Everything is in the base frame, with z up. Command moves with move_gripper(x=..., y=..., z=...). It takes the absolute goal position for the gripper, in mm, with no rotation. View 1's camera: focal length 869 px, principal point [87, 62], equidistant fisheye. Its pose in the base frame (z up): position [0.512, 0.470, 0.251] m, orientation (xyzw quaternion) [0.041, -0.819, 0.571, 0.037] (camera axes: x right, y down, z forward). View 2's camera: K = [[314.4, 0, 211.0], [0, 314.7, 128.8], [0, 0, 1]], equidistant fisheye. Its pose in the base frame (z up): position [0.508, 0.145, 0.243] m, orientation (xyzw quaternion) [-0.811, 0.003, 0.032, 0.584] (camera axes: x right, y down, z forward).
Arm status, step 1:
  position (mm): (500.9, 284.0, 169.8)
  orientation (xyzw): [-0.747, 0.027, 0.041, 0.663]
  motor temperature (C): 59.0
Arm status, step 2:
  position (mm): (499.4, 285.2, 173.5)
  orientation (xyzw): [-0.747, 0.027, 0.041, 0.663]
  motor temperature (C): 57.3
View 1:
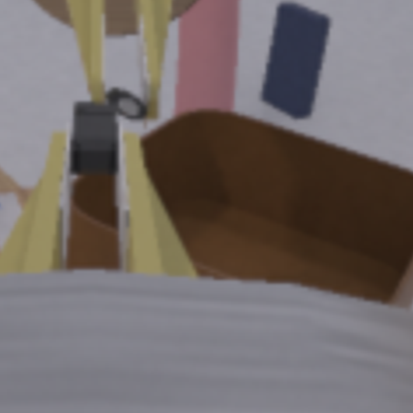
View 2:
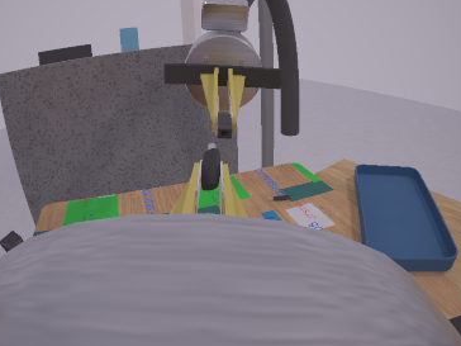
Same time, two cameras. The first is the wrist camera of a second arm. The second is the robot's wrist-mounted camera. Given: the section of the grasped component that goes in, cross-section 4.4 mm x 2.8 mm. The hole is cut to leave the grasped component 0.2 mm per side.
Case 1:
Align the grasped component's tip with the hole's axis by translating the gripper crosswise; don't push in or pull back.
move_gripper(x=506.5, y=285.1, z=174.1)

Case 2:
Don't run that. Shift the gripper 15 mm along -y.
move_gripper(x=499.4, y=270.2, z=173.5)
